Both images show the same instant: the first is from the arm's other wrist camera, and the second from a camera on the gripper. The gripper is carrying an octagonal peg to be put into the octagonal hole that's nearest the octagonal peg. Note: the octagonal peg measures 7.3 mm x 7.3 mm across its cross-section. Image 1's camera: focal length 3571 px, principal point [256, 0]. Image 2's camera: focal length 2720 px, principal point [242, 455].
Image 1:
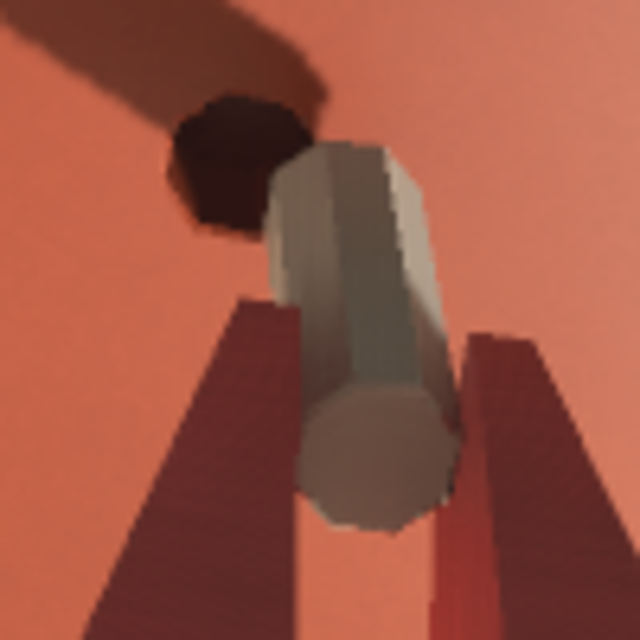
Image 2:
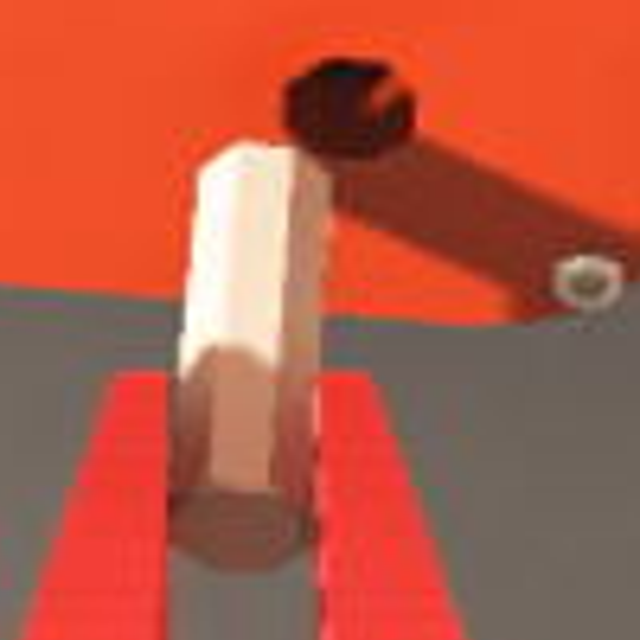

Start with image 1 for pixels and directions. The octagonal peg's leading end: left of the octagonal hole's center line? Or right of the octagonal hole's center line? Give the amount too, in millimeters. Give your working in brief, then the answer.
Tip at [342, 206], octagonal hole at [243, 167]
Gap along the axis ≈ 5.3 mm
Pushed straight in, it lands at [337, 157]
Its miss has a component of 94.6 px right
Scale that way ≈ 19.55 px/mm
Offset = 94.6 / 19.55 = 4.8 mm
Answer: Right, 4.8 mm
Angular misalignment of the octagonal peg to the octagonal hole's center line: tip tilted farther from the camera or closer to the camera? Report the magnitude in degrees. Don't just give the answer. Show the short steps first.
If it were straight, the octagonal peg would be seen about 28° from end-on
It's seen about 26° from end-on
Its rear end leans 28 - 26 = 2° closer to the camera, so its tip points farther from the camera
Answer: Farther, 2°
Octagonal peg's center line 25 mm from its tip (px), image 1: [375, 458]
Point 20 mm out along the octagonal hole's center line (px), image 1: [252, 367]
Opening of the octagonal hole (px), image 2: [351, 114]
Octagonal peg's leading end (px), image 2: [266, 188]
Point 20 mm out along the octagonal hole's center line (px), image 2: [340, 360]
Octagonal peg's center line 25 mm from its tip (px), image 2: [238, 529]
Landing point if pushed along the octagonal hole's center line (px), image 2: [270, 127]
